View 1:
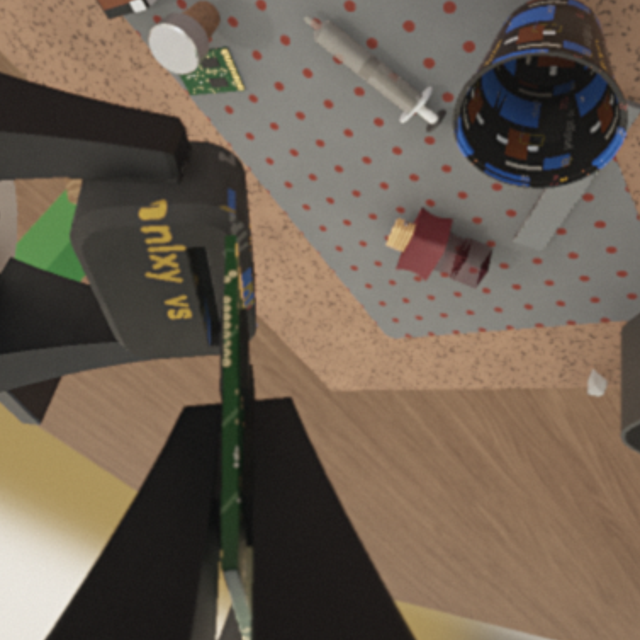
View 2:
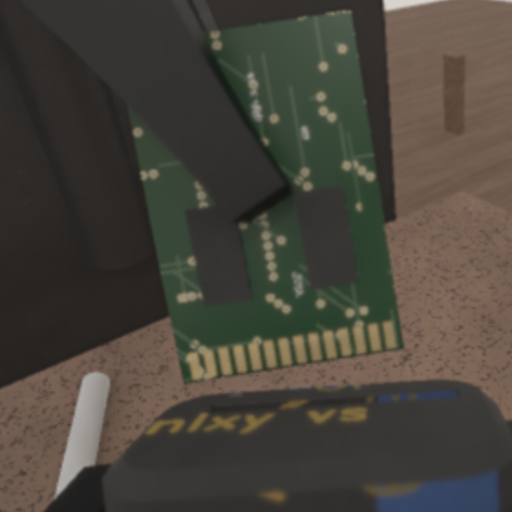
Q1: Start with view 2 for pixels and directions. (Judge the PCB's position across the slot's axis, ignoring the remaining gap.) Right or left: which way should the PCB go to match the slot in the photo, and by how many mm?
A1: Right, 4.7 mm
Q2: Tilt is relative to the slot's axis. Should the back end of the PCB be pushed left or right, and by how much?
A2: Right, 6°
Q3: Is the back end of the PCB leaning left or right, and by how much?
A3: Left, 6°
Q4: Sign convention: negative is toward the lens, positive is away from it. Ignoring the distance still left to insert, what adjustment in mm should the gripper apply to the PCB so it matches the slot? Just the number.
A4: -6.4
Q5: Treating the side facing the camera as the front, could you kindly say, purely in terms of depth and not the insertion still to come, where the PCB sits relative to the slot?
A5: Behind it
